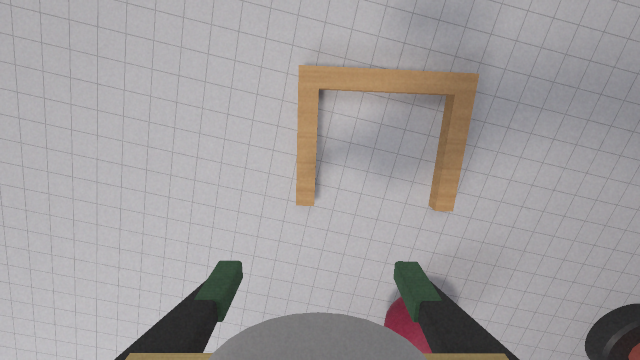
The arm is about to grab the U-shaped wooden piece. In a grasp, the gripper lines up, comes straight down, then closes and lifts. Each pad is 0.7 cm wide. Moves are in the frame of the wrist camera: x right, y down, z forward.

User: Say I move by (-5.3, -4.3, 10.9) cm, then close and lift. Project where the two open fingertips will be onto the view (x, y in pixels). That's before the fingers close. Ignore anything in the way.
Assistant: (220, 176) and (298, 176)

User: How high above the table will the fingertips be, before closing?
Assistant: 0.9 cm

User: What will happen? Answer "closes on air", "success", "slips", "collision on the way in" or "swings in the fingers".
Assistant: collision on the way in

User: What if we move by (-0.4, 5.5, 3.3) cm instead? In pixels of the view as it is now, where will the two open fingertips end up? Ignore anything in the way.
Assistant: (253, 343) and (370, 344)

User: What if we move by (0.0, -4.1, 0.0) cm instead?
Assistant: (242, 177) and (393, 178)

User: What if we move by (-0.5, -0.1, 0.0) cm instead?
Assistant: (232, 268) and (383, 269)

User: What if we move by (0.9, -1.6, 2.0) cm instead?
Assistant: (271, 226) and (400, 227)
